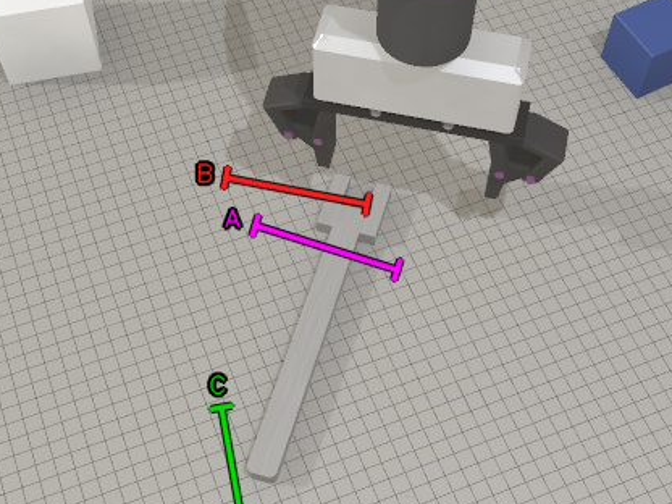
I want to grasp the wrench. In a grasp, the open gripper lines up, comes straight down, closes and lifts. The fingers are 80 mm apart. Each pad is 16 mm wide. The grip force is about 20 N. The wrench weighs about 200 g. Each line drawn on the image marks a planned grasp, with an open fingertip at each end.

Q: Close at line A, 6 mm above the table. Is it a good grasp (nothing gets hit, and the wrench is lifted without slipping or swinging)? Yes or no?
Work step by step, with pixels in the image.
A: Open fingertips: [255, 225] and [397, 269]
Way in: clear.
The fingers overlap it by 3 mm from their tips.
Width at the pads: 16 mm
Once gripped, the pads press on it head-on.
Weight: about 200 g
Center of mass: [320, 306], 33 mm horizontally from the middle of where it's gripped
The pads can hold that.
Answer: Yes
